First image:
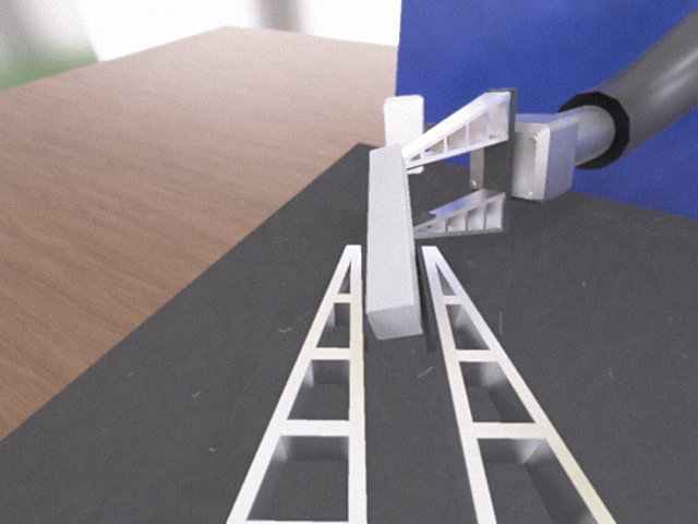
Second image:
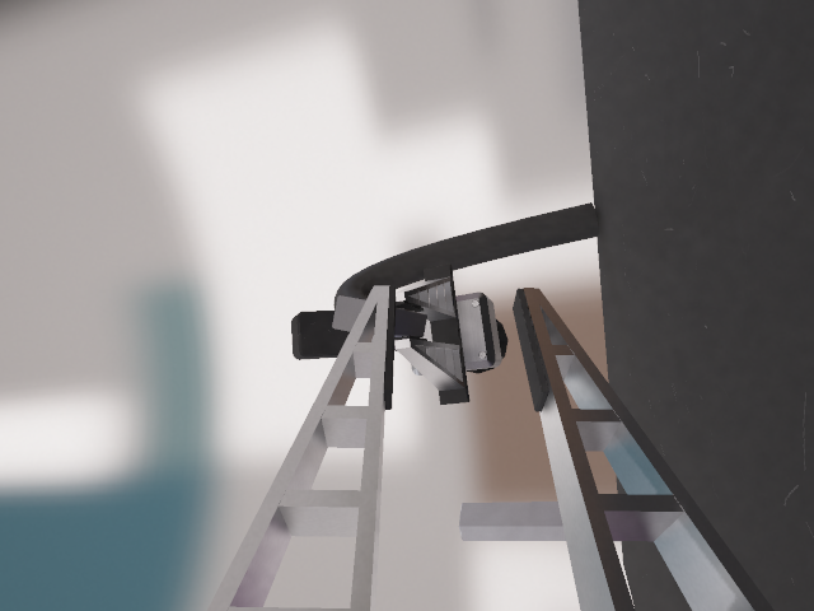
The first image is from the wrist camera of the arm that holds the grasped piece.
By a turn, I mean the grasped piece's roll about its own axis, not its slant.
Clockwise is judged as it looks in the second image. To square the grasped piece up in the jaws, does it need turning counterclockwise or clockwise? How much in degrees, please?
counterclockwise, 19 deg
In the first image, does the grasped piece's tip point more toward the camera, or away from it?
away
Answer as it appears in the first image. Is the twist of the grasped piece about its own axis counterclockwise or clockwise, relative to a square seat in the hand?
counterclockwise
